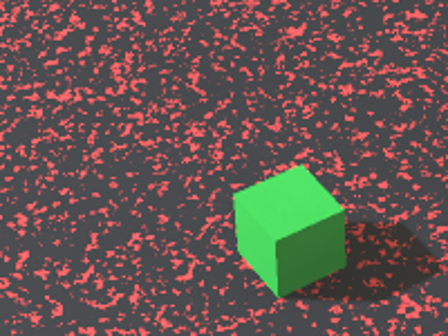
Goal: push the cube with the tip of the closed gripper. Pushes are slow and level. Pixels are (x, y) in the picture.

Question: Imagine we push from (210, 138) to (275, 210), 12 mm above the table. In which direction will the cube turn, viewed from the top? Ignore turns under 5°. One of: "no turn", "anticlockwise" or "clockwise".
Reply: no turn
